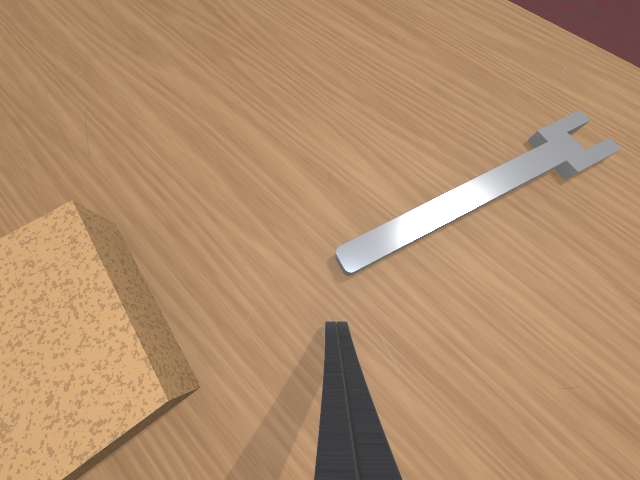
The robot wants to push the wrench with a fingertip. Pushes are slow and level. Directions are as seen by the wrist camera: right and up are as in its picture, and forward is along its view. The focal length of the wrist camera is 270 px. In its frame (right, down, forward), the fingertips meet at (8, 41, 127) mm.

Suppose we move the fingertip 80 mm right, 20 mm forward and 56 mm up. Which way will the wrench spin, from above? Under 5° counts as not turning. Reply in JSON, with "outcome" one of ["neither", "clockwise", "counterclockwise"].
{"outcome": "neither"}
